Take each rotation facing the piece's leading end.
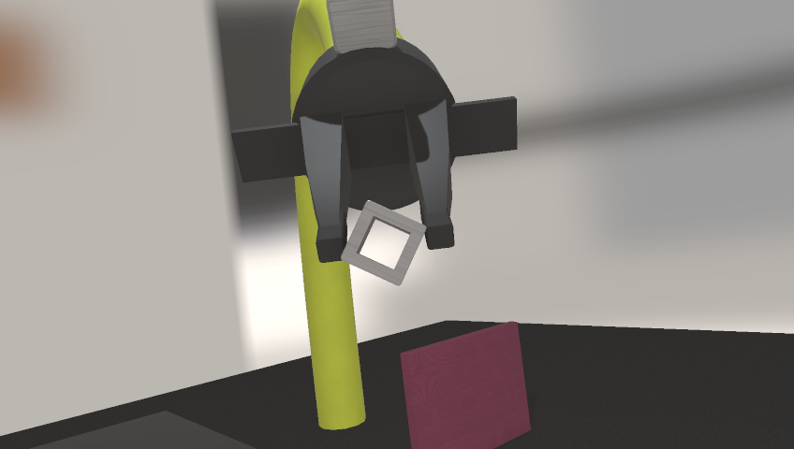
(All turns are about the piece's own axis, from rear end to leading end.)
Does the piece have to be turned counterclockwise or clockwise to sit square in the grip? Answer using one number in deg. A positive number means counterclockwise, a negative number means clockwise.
32

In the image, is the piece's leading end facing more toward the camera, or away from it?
toward
